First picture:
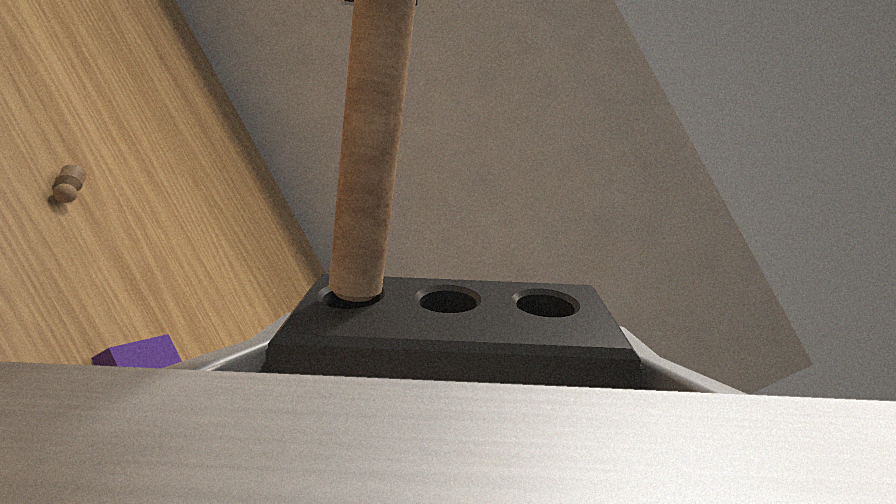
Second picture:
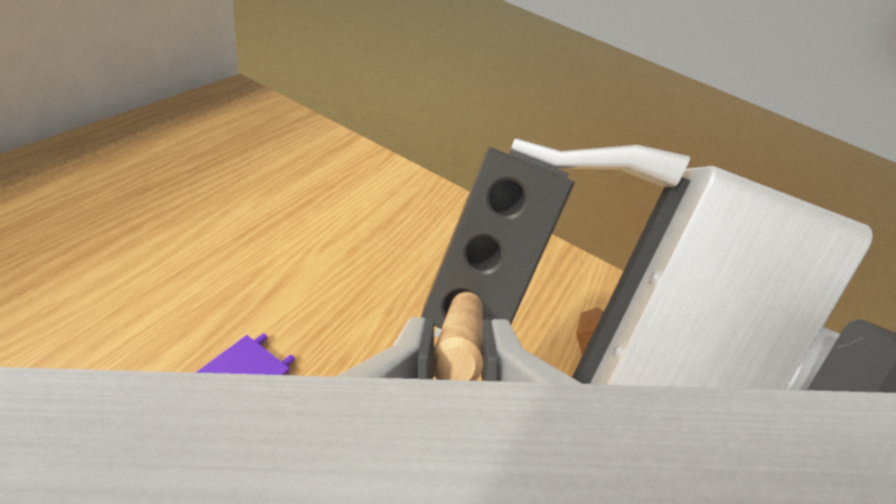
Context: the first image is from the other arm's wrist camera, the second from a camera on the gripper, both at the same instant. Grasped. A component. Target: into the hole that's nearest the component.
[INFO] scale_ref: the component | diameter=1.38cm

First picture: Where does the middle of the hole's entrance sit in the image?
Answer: (351, 293)
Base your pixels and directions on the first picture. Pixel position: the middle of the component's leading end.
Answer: (354, 294)
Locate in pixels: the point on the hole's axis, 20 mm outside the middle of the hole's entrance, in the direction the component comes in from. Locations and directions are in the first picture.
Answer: (348, 222)
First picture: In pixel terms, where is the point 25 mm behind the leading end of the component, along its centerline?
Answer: (364, 201)
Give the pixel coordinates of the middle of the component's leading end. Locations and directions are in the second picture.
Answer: (467, 307)
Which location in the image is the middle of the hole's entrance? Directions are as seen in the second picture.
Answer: (461, 307)
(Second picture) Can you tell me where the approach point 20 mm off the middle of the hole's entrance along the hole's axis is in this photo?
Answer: (461, 323)
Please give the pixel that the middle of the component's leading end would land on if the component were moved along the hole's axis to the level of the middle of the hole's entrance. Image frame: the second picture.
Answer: (467, 306)
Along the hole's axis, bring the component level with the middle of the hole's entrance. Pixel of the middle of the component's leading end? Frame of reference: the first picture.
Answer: (354, 297)
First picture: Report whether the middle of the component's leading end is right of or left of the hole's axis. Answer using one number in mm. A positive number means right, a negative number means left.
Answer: 0.9
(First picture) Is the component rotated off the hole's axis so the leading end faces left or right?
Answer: Left
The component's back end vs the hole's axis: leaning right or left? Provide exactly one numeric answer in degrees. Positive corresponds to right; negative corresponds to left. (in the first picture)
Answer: 7
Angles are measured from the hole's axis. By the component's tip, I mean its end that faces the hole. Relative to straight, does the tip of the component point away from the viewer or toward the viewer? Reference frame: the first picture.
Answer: toward
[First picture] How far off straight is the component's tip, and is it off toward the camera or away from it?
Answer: 4°, toward the camera
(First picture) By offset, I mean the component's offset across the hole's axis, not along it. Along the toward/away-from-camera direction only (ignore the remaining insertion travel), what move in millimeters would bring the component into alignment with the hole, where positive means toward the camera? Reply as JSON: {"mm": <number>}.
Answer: {"mm": -2.5}
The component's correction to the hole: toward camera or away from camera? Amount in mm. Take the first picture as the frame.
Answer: Away from camera, 2.5 mm.
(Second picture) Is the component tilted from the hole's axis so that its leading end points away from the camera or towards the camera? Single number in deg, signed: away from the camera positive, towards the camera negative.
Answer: 8
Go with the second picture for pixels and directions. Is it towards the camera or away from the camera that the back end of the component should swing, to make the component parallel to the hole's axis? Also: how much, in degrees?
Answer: 8° away
